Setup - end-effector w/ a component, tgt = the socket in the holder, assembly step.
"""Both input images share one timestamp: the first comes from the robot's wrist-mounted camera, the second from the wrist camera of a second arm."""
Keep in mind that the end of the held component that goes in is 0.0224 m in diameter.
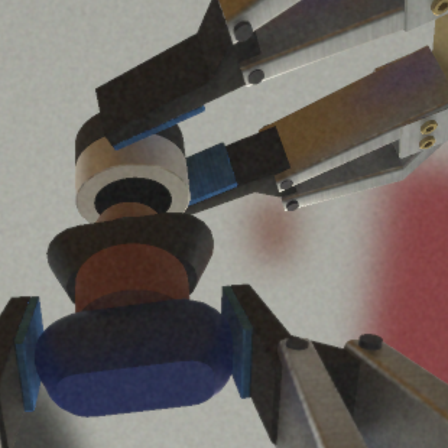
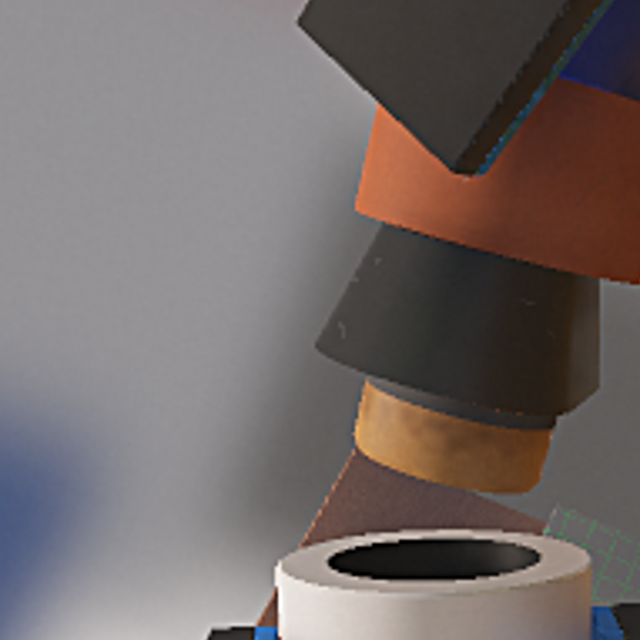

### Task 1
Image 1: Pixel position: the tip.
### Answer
(129, 229)
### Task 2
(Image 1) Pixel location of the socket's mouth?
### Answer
(133, 202)
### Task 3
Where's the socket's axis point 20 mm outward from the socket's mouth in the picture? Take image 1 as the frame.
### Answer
(136, 255)
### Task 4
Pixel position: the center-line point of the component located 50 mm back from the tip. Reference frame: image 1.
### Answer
(135, 355)
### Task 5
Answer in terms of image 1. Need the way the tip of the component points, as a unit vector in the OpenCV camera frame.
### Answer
[-0.05, -0.78, 0.63]
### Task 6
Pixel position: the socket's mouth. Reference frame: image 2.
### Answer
(434, 558)
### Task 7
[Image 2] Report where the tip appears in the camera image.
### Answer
(445, 464)
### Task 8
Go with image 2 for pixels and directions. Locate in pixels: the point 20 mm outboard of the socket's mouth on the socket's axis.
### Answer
(429, 385)
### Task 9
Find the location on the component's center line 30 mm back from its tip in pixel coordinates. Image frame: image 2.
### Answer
(510, 198)
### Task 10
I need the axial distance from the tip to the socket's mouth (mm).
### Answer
11 mm
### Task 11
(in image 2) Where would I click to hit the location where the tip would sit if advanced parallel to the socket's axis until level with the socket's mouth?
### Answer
(448, 555)
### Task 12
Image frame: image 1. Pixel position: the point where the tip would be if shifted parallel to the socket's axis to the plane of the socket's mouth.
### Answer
(127, 201)
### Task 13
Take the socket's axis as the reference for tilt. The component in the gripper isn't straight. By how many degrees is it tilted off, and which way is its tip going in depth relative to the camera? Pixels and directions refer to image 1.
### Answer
16°, tip away from the camera
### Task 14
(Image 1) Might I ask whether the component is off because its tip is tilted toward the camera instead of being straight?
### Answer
No
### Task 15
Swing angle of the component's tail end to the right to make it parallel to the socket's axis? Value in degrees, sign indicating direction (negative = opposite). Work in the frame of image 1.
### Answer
1
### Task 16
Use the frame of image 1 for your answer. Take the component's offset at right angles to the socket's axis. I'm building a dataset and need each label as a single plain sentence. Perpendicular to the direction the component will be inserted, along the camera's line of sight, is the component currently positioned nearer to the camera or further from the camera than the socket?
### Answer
It is positioned nearer to the camera.
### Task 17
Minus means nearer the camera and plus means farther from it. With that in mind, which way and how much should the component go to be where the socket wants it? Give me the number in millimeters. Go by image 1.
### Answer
+1 mm
